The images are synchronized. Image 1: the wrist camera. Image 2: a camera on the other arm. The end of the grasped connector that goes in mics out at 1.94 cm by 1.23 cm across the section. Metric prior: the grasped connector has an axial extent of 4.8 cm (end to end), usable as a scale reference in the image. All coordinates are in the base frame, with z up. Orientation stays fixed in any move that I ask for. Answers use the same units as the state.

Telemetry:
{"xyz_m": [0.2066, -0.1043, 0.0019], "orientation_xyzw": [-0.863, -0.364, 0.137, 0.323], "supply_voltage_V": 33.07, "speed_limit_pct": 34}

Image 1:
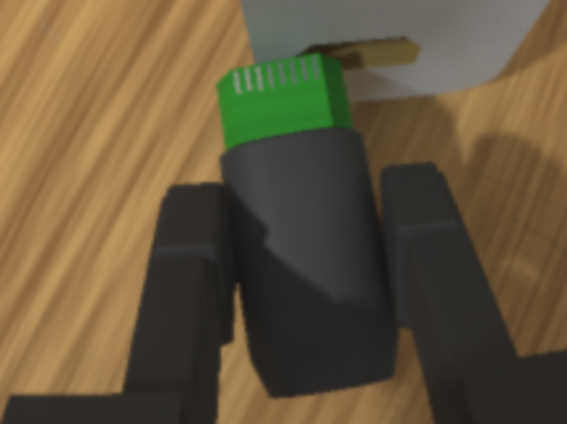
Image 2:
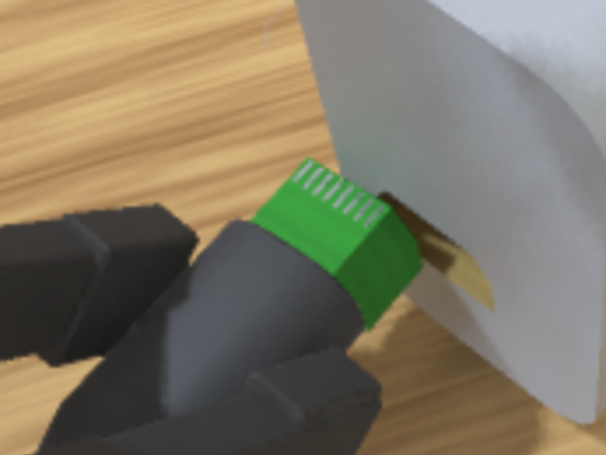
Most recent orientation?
[-0.863, -0.364, 0.137, 0.323]
